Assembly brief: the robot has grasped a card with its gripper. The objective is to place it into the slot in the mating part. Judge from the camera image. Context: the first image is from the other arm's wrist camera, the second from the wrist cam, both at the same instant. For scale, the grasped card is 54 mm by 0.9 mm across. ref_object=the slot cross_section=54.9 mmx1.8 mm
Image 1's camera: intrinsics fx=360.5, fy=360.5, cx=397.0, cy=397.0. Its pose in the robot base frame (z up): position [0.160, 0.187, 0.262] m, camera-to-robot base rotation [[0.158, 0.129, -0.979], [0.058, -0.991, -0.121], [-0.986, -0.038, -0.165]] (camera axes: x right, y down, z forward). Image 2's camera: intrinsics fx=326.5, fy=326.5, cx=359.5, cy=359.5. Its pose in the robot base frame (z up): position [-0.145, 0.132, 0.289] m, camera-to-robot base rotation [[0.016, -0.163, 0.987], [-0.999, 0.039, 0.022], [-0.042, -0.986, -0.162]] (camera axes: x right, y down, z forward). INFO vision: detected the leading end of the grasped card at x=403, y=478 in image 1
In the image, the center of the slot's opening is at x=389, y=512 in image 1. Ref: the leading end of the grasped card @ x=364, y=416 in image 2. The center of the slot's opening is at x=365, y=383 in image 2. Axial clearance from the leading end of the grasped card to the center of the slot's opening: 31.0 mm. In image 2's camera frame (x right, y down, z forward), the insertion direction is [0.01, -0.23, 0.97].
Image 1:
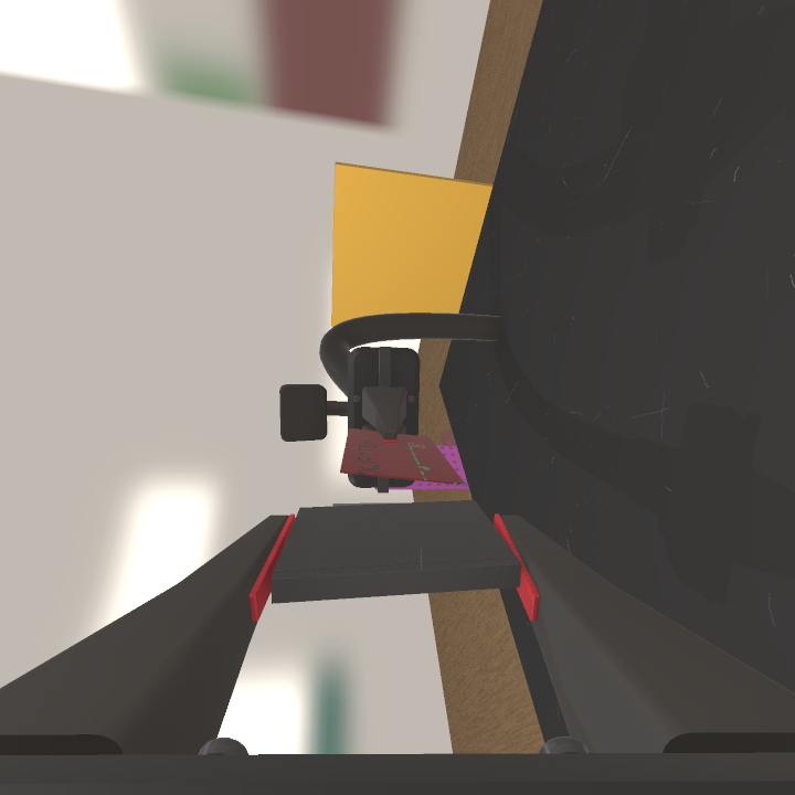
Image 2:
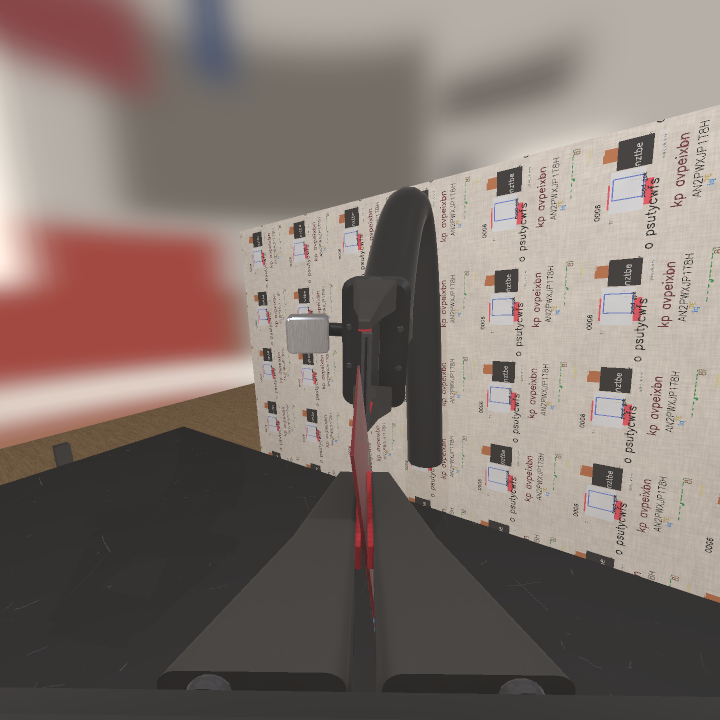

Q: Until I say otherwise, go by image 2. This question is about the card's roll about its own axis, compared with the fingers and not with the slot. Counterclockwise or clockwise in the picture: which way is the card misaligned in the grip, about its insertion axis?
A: counterclockwise
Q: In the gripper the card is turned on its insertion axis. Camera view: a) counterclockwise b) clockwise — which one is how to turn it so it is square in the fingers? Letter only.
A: b
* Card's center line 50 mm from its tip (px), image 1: x=394, y=447
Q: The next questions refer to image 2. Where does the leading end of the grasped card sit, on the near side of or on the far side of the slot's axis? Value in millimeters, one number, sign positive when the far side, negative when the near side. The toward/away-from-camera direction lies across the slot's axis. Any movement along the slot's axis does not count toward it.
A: 8.2
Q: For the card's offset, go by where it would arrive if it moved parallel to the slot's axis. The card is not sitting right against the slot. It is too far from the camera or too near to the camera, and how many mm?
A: Too far from the camera, by 8.2 mm.
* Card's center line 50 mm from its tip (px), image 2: x=364, y=471
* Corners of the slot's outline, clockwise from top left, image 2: x=365, y=338, x=368, y=338, x=366, y=424, x=363, y=424
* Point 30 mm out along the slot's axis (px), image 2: x=365, y=400
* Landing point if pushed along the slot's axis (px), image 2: x=364, y=396
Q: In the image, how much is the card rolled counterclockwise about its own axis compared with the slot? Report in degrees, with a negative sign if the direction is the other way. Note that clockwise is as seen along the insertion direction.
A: 8
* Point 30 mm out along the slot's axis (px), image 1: x=384, y=481
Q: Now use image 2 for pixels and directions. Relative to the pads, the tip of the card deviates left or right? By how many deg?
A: 0 degrees
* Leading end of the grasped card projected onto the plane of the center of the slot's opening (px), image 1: x=413, y=509
